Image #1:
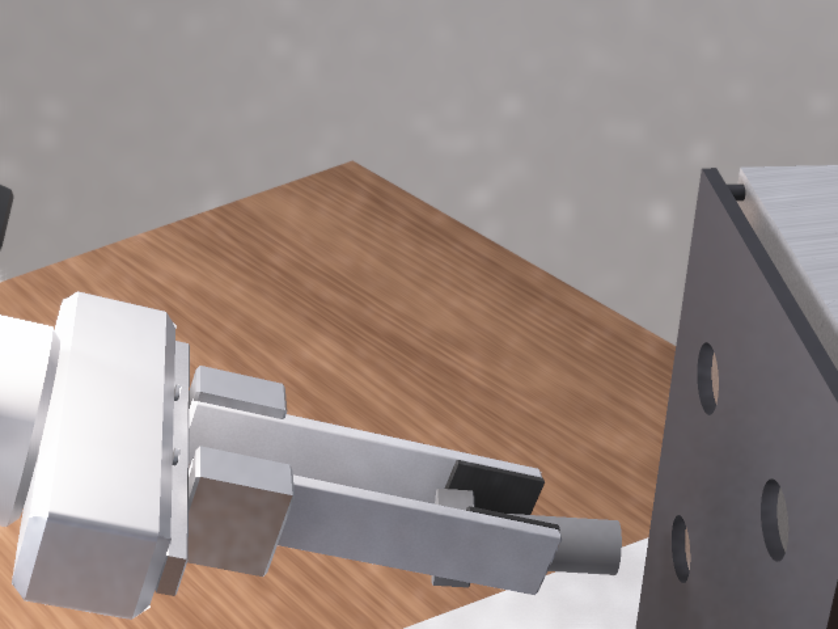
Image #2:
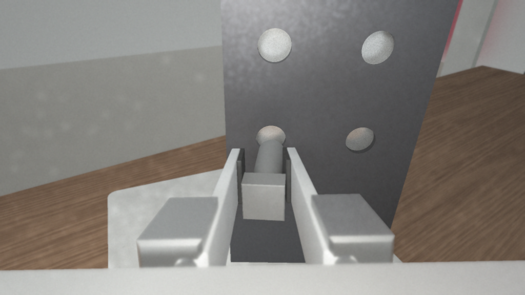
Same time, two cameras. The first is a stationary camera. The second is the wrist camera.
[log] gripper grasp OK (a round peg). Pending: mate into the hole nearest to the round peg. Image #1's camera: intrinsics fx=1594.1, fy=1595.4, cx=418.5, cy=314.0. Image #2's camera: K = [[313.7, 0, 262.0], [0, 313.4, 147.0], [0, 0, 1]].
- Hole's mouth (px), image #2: (270,139)
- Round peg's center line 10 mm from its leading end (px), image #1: (585,545)
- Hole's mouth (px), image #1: (680,549)
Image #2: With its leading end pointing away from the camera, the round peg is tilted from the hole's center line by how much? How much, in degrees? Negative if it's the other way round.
4
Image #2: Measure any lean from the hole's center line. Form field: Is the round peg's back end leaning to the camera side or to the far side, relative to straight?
The back end leans 4° to the camera side.
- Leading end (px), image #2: (271,151)
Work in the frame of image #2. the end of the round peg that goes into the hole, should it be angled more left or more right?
left
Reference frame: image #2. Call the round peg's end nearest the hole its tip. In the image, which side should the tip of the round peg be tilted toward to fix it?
Left
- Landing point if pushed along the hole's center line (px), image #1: (681,544)
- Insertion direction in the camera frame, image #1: [0.99, -0.03, 0.11]
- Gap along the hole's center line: 21.1 mm
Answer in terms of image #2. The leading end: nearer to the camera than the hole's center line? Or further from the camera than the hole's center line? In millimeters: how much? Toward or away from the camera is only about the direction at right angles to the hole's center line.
1.7 mm nearer
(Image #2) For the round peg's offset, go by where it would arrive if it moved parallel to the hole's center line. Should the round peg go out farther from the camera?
Yes
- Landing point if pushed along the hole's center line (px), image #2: (270,137)
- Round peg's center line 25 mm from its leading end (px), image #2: (268,170)
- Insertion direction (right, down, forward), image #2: [0.00, -0.49, 0.87]
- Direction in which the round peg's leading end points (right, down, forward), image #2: [0.10, -0.44, 0.89]
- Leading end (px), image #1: (616,547)
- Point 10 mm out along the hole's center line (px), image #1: (650,550)
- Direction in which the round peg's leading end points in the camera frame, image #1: [1.00, 0.07, 0.06]
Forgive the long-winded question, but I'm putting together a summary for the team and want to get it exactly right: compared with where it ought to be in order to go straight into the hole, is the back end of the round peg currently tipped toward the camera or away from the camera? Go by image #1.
Away
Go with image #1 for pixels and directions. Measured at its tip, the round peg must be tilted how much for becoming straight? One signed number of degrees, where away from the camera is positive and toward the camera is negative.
+2°
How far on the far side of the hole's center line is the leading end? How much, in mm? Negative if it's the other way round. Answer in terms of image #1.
-1.0
